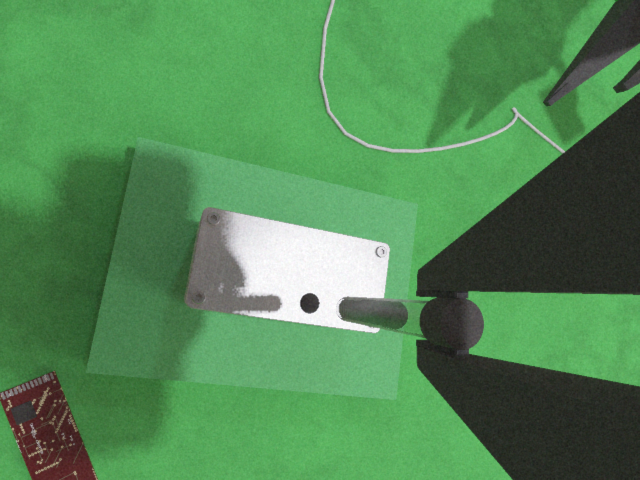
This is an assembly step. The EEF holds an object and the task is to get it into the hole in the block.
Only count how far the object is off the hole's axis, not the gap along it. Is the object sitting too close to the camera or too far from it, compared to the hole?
Too close
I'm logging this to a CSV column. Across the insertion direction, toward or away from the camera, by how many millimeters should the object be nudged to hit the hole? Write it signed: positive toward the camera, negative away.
-1
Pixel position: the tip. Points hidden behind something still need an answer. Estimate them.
(346, 308)
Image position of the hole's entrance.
(309, 303)
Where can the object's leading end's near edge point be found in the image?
(336, 307)
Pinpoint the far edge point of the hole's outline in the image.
(319, 304)
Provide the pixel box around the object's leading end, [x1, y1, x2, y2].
[336, 297, 357, 320]
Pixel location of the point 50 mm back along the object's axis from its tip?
(414, 317)
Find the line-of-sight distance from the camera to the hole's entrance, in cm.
21.9 cm
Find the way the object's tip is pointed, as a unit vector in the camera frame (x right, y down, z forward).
[-0.31, 0.09, 0.95]
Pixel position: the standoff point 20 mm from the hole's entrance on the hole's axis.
(322, 304)
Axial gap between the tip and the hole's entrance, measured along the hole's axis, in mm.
54 mm
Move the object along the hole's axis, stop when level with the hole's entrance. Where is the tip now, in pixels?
(307, 305)
